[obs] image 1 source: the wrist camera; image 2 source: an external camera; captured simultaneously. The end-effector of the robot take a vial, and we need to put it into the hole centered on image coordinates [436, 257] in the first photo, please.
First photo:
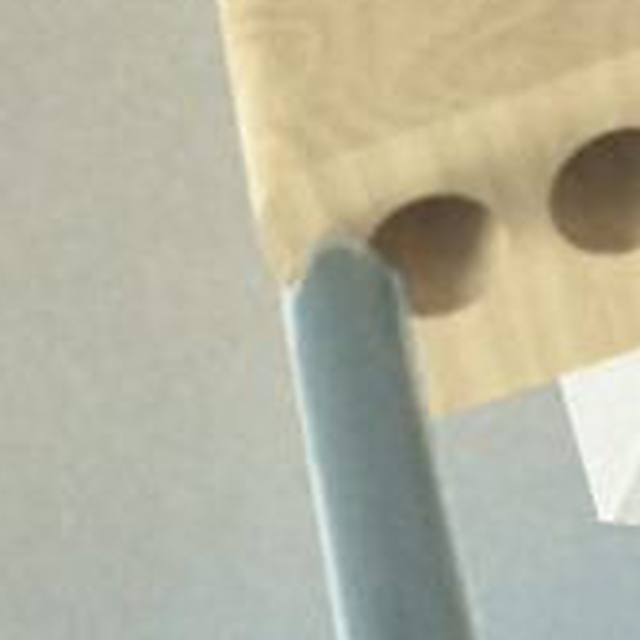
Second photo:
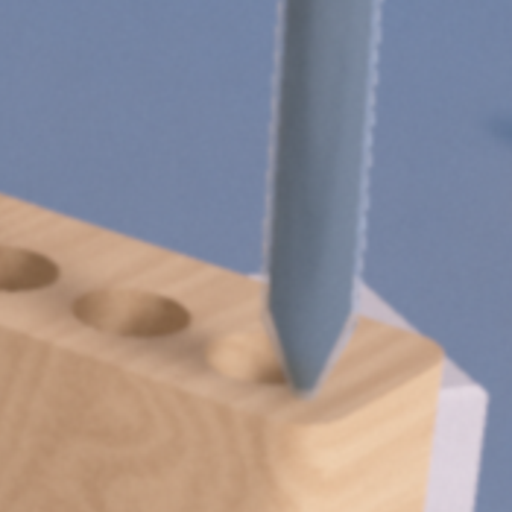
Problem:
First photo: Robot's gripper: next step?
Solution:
Tilt the vial's back end 4° further from the camera, pivoting on its leading end. Move the vial 7.1 mm to the right and 3.8 mm further from the camera. Then guide it straight in.
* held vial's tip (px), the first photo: (331, 240)
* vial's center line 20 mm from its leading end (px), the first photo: (364, 408)
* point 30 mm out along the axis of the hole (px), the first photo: (507, 543)
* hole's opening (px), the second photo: (265, 359)
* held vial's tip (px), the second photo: (303, 394)
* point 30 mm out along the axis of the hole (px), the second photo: (300, 37)
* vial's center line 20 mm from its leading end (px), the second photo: (317, 183)
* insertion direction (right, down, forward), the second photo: [-0.05, 0.92, 0.40]
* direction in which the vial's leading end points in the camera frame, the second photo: [0.00, 0.90, 0.44]
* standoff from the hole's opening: 0.2 mm
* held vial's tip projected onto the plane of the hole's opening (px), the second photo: (303, 397)
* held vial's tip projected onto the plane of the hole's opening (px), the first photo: (330, 238)
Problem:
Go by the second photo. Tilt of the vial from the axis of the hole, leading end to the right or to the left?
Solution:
right
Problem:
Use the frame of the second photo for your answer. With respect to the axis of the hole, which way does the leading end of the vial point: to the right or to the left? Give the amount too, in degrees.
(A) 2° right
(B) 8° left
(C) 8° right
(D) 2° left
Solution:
A
